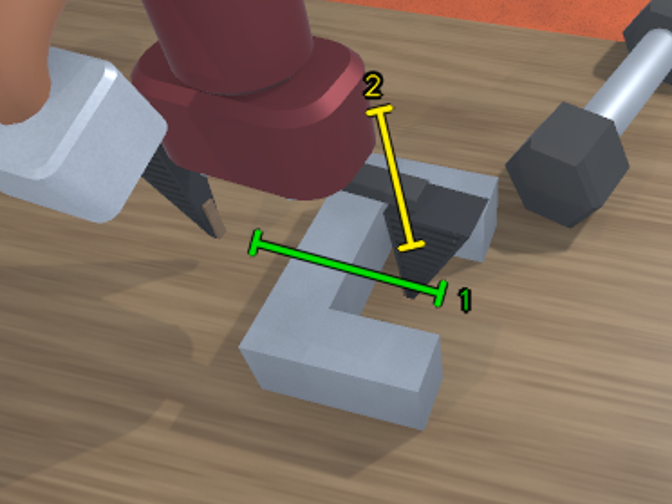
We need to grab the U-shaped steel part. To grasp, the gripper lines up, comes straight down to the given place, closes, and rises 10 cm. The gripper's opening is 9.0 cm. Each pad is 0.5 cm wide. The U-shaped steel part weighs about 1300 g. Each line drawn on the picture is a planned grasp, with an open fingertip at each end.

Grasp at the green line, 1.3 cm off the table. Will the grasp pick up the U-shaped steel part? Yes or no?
Yes
